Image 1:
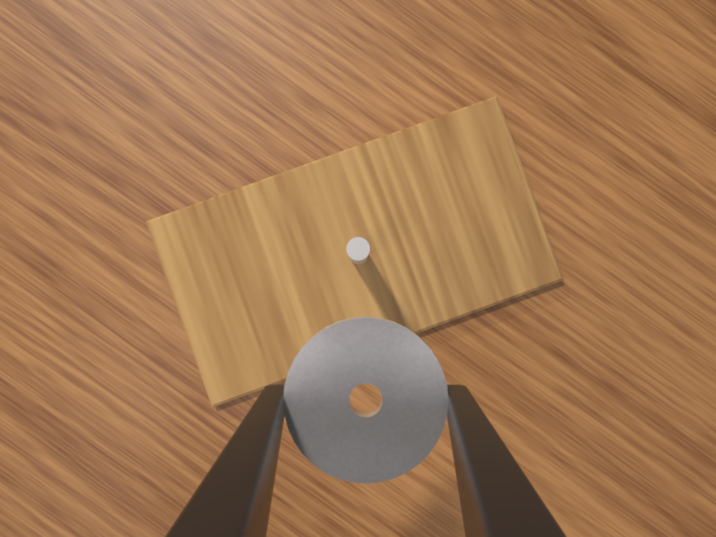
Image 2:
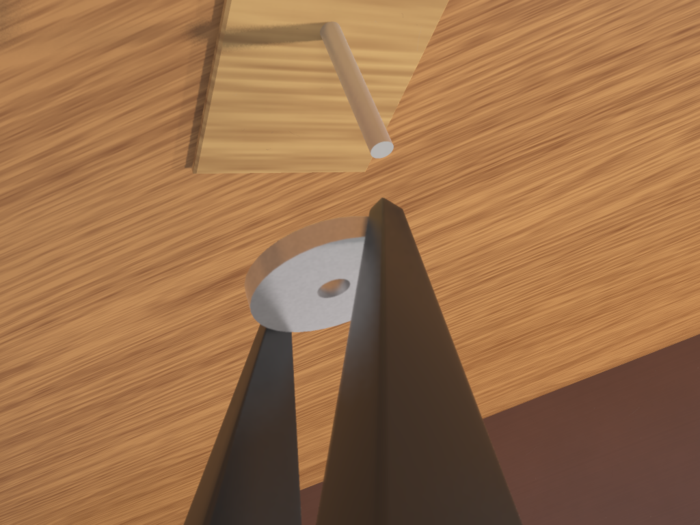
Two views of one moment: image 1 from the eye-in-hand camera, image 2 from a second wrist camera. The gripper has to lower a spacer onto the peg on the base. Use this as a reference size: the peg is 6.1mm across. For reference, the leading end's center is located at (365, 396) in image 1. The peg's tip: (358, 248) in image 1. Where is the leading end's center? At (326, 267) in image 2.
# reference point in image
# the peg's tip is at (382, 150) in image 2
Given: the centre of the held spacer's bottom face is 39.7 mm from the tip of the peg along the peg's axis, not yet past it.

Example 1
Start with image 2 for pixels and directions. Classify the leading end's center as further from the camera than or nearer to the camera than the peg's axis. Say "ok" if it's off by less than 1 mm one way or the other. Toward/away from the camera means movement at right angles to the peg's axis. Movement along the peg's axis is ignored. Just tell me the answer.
Nearer
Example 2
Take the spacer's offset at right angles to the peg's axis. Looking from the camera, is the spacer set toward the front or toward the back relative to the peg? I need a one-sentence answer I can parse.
It is set toward the front.
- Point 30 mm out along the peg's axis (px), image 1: (357, 242)
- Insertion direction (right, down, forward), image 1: [-0.01, 0.01, 1.00]
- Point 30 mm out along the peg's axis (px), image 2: (423, 245)
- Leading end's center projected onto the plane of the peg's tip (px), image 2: (276, 120)
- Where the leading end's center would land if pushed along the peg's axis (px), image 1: (364, 369)
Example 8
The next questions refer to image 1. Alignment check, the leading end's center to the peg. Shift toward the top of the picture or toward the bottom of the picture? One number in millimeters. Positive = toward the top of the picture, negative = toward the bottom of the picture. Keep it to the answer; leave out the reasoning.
31.4
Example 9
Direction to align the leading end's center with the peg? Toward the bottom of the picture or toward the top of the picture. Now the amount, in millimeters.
31.4 mm up
